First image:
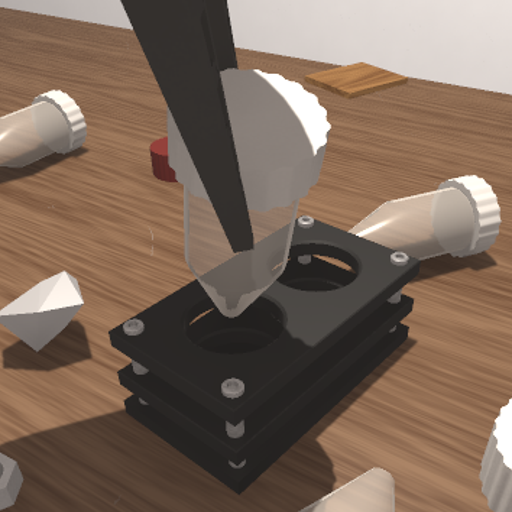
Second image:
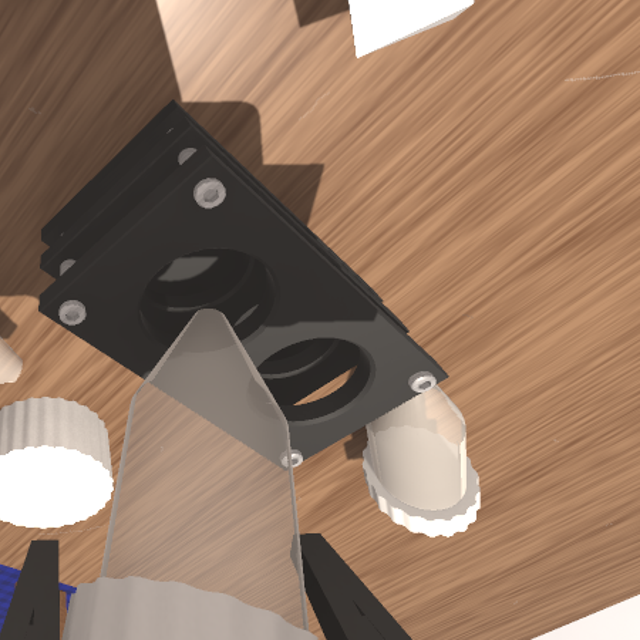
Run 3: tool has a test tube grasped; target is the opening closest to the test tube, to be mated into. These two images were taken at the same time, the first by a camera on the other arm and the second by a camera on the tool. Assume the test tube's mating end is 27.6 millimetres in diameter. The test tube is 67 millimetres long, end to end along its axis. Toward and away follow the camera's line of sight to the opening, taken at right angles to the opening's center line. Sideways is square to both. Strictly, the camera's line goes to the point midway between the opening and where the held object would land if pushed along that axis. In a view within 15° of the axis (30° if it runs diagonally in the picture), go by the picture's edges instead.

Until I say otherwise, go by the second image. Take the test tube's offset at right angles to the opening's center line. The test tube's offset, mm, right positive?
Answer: -0.7 mm
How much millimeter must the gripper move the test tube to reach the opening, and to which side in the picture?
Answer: 0.7 mm to the right
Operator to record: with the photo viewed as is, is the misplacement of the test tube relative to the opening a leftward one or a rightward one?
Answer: Leftward
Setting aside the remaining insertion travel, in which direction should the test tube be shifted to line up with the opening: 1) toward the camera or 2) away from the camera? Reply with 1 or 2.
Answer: 2
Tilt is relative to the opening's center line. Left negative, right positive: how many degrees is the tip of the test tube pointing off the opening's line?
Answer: 18°
